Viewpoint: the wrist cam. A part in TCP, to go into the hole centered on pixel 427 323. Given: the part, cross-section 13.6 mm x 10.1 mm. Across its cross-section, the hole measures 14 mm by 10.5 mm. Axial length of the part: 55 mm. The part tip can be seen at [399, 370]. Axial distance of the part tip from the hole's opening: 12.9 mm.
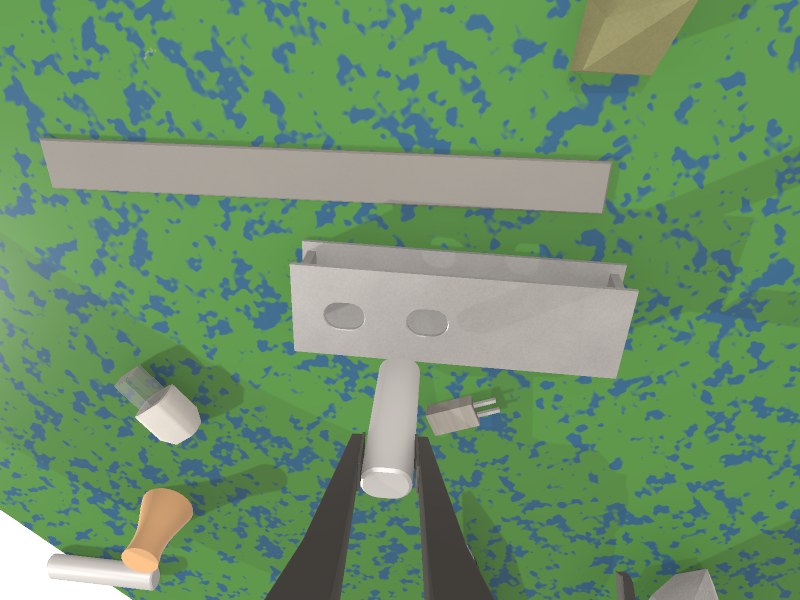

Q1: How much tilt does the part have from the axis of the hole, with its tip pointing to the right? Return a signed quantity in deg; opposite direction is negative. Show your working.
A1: Tip at [399, 370]
50 mm back along its center line: [387, 472]
If it were straight, that would be at [382, 482]
The difference has a component of 3.9 px to the right
At about 3.78 px/mm, that's 3.9 / 3.78 = 1.0 mm
Its tail end leans asin(1.0 / 50) = 1° that way, so its tip points to the left
Answer: -1
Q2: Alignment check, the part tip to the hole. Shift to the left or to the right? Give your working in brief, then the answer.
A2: Tip at [399, 370], hole at [427, 323]
Gap along the axis ≈ 12.9 mm
Pushed straight in, it lands at [403, 348]
Its miss has a component of 20.7 px to the left
Scale that way ≈ 2.89 px/mm
Offset = 20.7 / 2.89 = 7.2 mm
Answer: Right
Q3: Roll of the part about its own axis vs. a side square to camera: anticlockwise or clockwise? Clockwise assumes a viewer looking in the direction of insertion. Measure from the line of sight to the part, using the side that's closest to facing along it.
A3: Anticlockwise
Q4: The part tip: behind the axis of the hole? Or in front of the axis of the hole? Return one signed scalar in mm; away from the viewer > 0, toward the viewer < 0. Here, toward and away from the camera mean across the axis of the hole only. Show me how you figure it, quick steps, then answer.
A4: Tip at [399, 370], hole at [427, 323]
Gap along the axis ≈ 12.9 mm
Pushed straight in, it lands at [403, 348]
Its miss has a component of 27.5 px away from the viewer
Scale that way ≈ 2.41 px/mm
Offset = 27.5 / 2.41 = 11.4 mm
Answer: 11.4
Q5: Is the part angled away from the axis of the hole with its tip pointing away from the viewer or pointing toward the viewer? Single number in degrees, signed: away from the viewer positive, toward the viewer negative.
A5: 4
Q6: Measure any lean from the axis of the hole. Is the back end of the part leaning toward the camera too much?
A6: Yes
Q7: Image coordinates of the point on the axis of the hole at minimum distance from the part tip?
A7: [425, 344]
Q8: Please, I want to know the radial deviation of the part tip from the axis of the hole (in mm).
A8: 13.5 mm
